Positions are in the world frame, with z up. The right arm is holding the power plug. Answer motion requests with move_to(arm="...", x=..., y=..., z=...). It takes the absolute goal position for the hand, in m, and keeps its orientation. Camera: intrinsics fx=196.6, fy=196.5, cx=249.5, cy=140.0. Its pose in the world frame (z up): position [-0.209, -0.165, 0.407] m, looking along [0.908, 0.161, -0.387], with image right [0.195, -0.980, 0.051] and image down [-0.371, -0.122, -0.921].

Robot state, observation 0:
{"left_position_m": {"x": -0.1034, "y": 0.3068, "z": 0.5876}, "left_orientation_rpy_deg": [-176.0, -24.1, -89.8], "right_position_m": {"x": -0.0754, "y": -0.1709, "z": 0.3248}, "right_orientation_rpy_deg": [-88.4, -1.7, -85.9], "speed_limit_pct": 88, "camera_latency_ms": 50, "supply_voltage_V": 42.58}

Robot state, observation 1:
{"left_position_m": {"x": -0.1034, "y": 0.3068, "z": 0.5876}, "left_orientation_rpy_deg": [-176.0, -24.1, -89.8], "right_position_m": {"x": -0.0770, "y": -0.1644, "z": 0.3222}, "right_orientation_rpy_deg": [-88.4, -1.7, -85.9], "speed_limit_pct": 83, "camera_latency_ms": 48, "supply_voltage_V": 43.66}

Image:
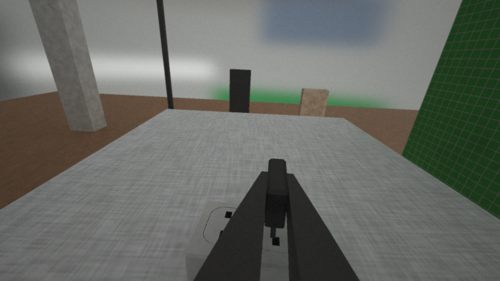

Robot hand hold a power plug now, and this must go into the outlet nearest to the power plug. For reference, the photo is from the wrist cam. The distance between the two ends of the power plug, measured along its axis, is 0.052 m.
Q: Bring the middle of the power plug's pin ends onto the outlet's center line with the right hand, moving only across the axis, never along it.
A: move_to(arm="right", x=-0.0786, y=-0.1672, z=0.3222)
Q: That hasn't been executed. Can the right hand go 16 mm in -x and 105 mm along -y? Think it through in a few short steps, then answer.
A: Now at {"x": -0.0770, "y": -0.1644, "z": 0.3222}
Move by {"x": -0.0160, "y": -0.1050, "z": 0.0000}
x: -0.0770 - 0.0160 = -0.0930
y: -0.1644 - 0.1050 = -0.2694
z: 0.3222 + 0.0000 = 0.3222
=> move_to(arm="right", x=-0.0930, y=-0.2694, z=0.3222)
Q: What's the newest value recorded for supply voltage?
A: 43.66 V
